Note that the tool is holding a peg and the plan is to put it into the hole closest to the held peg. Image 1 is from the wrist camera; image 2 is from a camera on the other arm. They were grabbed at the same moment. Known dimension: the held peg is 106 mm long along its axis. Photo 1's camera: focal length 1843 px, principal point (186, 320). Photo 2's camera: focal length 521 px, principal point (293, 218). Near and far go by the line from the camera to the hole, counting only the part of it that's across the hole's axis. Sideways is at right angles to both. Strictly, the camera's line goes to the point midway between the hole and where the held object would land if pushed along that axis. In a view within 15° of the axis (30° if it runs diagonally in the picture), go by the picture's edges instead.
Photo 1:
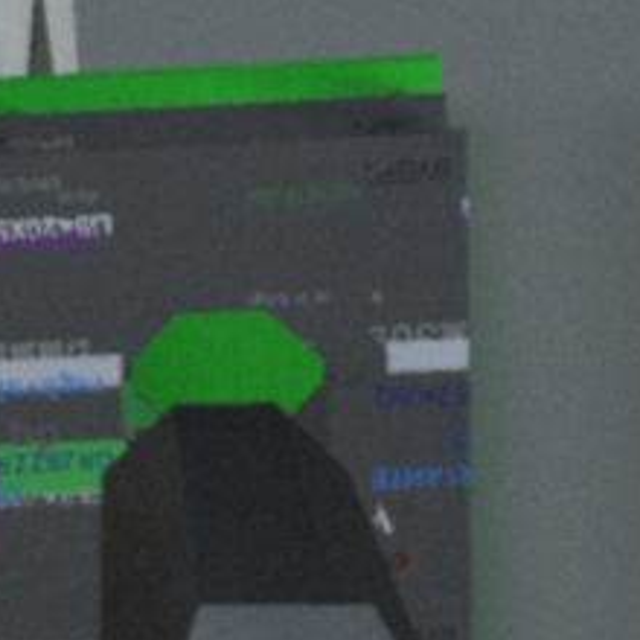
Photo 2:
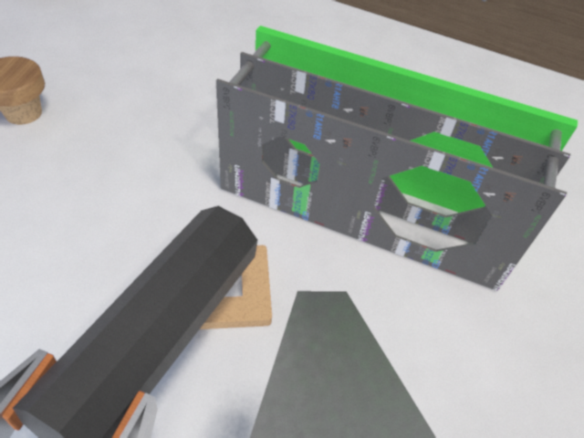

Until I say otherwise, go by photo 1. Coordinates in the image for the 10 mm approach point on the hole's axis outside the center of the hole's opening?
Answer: (226, 436)

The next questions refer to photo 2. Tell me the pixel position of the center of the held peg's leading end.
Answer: (228, 233)

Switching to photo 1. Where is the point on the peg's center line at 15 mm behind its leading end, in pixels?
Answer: (233, 565)

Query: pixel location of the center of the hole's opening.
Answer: (226, 411)

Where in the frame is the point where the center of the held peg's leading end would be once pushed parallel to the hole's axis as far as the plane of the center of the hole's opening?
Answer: (225, 365)

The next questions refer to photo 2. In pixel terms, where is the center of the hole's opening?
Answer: (289, 163)

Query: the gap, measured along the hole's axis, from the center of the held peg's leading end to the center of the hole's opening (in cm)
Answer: 5.5 cm

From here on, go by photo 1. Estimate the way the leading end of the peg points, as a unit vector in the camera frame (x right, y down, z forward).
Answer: [-0.04, -0.23, 0.97]

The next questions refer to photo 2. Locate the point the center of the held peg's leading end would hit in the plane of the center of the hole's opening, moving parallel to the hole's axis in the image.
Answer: (276, 158)

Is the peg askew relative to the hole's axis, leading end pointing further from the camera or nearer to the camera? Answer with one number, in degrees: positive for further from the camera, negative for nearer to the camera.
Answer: 2

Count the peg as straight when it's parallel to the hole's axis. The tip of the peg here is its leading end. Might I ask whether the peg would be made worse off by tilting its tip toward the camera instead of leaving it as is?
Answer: No

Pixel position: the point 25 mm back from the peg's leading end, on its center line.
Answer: (196, 270)

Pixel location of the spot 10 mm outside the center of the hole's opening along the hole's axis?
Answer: (282, 175)

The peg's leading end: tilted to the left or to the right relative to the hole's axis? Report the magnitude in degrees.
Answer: Right, 6°

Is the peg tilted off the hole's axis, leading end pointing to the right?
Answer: Yes

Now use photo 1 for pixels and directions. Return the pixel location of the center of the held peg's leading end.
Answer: (224, 521)

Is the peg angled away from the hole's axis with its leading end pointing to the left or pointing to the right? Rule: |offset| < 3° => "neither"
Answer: Left
